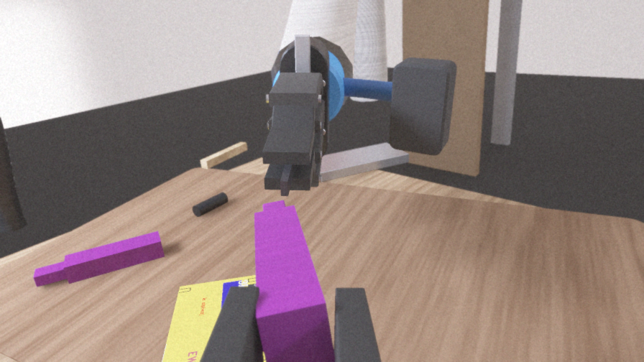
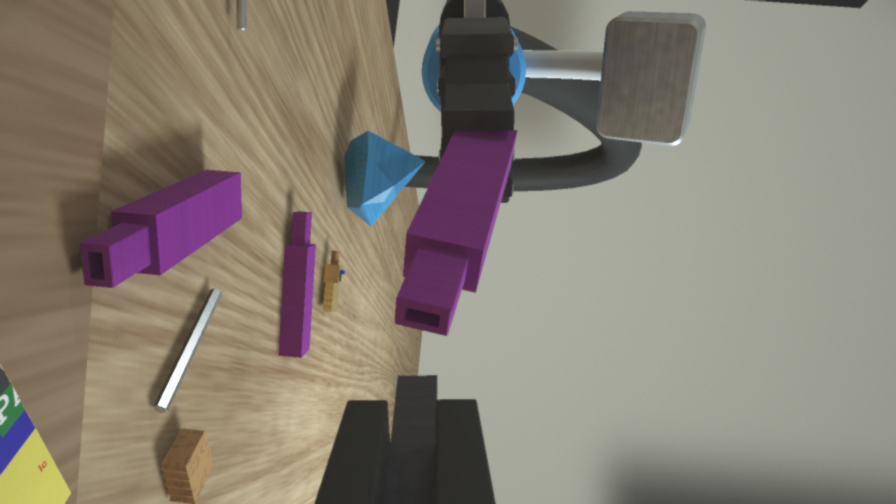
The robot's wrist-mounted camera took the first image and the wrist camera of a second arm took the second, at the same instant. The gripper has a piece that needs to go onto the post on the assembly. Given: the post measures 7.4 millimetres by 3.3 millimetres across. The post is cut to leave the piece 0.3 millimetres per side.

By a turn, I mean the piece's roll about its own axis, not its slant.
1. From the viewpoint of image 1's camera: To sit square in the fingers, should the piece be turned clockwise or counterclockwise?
clockwise
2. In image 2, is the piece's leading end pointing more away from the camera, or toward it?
toward
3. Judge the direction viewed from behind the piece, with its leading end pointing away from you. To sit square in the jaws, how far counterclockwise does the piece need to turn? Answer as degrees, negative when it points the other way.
-9
